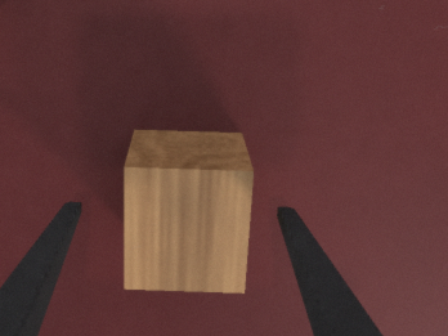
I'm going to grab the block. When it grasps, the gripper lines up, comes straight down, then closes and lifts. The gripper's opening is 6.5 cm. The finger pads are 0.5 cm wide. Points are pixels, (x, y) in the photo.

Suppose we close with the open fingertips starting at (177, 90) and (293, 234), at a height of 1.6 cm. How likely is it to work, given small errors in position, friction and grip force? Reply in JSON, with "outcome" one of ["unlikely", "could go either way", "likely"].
{"outcome": "unlikely"}
